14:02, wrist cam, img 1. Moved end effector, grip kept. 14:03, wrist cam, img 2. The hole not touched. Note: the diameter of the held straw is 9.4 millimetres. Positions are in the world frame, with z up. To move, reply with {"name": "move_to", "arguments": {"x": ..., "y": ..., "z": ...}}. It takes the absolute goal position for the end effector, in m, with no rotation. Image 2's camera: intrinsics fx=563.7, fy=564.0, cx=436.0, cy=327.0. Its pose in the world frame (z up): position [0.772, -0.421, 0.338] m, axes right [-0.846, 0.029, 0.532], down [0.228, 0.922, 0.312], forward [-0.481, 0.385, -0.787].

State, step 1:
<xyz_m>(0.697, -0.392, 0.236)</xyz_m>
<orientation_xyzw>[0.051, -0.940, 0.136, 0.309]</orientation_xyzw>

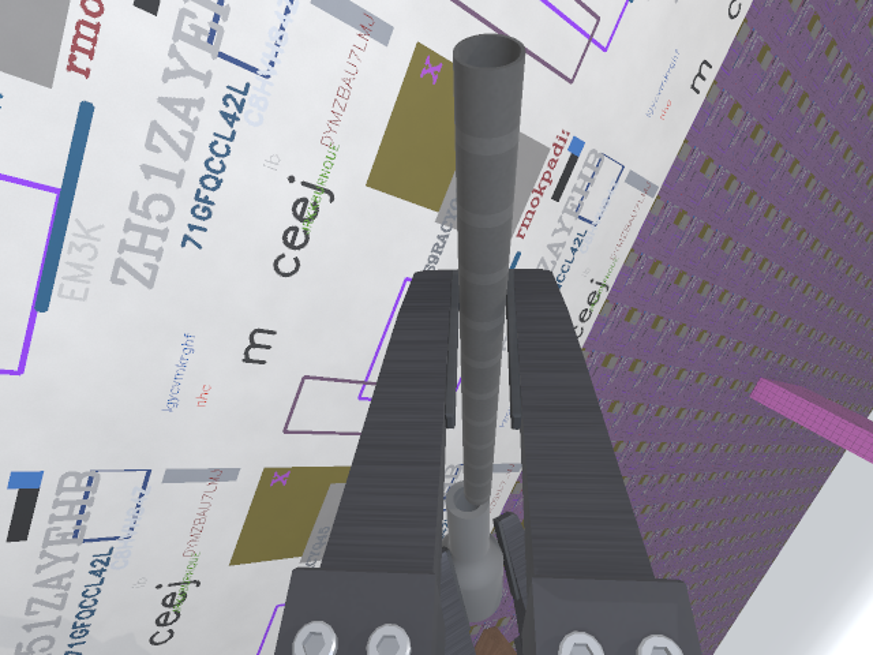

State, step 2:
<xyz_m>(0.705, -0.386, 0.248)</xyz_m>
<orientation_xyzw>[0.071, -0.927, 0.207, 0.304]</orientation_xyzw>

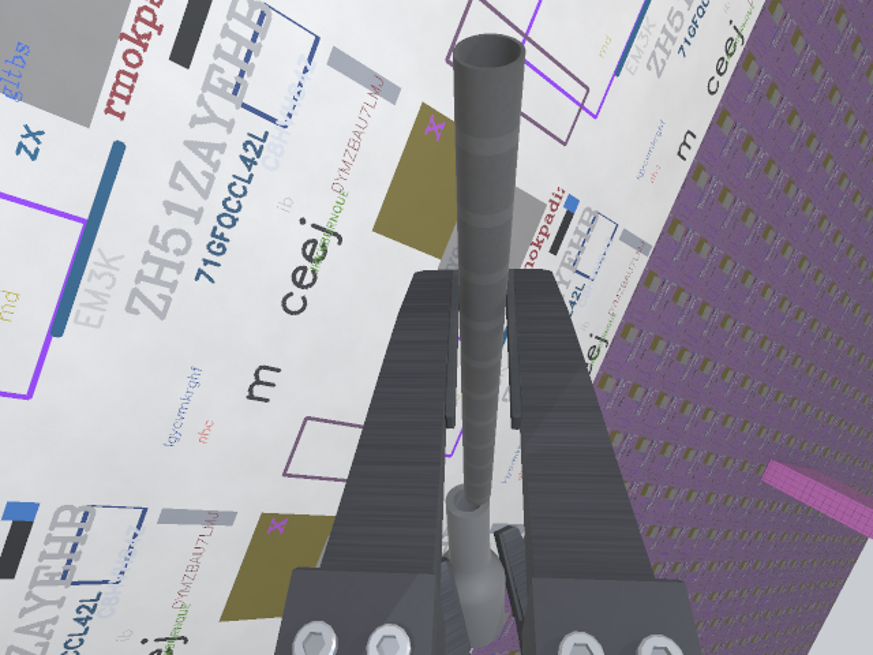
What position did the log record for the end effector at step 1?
(0.697, -0.392, 0.236)
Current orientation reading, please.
[0.071, -0.927, 0.207, 0.304]
